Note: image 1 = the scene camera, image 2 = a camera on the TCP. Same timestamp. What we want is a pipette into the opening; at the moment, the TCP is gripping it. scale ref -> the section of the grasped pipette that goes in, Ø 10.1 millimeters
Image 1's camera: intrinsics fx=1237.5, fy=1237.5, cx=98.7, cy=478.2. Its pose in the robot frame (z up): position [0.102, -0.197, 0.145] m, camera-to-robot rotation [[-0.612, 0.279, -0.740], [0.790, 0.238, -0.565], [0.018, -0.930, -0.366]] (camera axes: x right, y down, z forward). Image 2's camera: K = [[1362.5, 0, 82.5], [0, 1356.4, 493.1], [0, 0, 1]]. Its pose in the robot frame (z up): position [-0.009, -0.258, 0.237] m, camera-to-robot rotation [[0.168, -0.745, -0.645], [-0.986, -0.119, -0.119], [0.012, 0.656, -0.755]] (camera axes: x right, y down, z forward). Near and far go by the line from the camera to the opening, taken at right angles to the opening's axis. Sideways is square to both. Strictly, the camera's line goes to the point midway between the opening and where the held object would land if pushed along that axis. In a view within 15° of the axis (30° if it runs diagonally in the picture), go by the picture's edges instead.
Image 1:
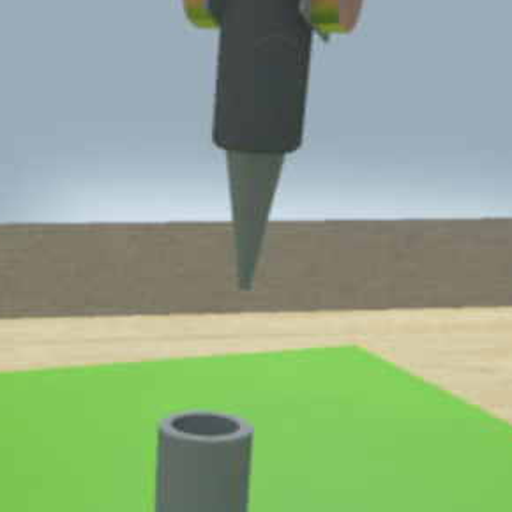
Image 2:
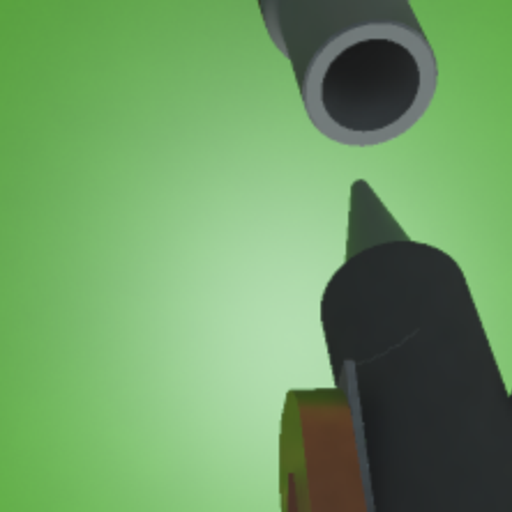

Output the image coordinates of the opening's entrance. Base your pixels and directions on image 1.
[205, 424]
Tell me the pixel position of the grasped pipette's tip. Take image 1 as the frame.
[243, 289]
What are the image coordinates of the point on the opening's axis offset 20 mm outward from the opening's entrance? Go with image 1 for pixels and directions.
[211, 315]
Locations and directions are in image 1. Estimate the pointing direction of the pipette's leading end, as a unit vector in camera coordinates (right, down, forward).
[-0.04, 0.93, 0.37]
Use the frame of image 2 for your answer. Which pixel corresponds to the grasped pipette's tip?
[359, 187]
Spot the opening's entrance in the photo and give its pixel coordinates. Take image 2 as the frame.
[370, 86]
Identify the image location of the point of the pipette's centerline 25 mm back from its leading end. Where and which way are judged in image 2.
[394, 308]
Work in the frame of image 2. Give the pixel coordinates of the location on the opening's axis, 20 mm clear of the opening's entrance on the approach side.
[399, 159]
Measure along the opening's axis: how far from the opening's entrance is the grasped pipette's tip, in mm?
25.1 mm
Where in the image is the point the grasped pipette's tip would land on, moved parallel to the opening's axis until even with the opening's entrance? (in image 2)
[327, 92]
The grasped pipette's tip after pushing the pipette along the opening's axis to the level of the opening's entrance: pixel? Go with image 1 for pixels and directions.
[235, 428]
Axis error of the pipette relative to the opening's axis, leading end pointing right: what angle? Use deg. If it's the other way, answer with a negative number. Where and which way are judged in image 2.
1.3
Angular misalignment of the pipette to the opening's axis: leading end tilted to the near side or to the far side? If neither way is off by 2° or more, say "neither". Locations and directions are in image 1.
neither
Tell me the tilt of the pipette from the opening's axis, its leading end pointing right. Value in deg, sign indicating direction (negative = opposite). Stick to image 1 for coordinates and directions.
-1.3
